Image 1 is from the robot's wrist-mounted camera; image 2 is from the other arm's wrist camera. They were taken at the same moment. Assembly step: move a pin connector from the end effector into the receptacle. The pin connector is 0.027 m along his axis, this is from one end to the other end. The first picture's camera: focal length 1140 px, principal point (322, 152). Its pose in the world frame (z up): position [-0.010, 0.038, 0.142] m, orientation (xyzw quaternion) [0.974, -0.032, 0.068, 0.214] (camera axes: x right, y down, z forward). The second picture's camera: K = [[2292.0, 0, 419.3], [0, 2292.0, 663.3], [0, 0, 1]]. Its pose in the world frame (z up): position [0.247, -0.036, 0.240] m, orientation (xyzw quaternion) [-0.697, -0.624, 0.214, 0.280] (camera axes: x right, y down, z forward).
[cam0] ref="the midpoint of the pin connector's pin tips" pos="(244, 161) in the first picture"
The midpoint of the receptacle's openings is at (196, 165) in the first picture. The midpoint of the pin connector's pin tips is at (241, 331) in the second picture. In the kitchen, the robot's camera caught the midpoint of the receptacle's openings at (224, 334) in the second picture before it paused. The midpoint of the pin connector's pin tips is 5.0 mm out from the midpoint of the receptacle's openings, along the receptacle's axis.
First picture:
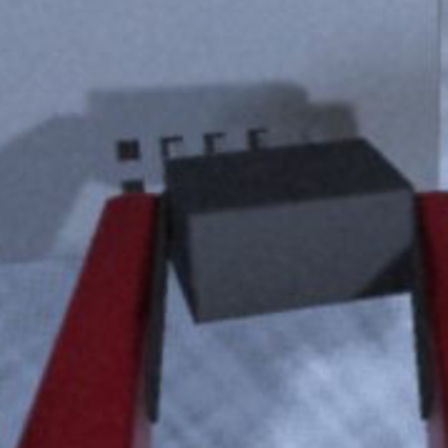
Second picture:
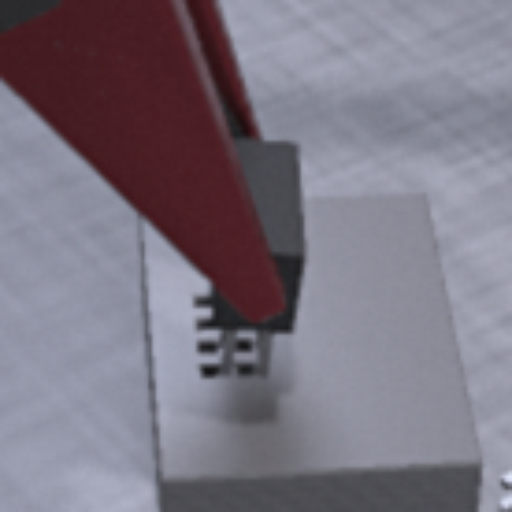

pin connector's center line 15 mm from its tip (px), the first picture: (275, 209)
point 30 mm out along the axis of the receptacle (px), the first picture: (212, 299)
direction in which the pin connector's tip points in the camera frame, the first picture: [-0.27, -0.31, 0.91]
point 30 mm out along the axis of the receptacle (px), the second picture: (221, 165)
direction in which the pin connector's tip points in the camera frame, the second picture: [-0.16, 0.55, 0.82]
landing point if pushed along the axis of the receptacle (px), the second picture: (242, 358)
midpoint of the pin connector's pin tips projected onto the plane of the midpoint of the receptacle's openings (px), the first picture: (240, 144)

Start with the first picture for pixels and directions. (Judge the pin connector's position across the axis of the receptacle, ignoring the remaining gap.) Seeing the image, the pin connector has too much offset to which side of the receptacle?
The right

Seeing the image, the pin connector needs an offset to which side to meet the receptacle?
The left

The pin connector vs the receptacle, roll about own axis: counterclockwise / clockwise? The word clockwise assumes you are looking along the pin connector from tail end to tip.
clockwise

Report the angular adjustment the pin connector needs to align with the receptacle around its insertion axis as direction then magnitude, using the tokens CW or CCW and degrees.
CCW 2

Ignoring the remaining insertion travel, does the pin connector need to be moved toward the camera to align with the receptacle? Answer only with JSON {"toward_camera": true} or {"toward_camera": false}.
{"toward_camera": false}

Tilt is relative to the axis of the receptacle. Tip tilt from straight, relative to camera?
5° away from the camera.

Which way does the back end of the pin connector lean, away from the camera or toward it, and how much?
Toward the camera, 5 degrees.

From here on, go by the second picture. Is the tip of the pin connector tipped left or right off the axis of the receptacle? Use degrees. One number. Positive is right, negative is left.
-6

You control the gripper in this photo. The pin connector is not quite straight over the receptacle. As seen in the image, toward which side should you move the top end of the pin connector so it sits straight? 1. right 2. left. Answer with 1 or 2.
2

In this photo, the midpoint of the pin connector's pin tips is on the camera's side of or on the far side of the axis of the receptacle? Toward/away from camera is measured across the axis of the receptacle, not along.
camera's side

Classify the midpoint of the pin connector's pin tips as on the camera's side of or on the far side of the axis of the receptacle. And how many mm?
5.1 mm to the camera's side
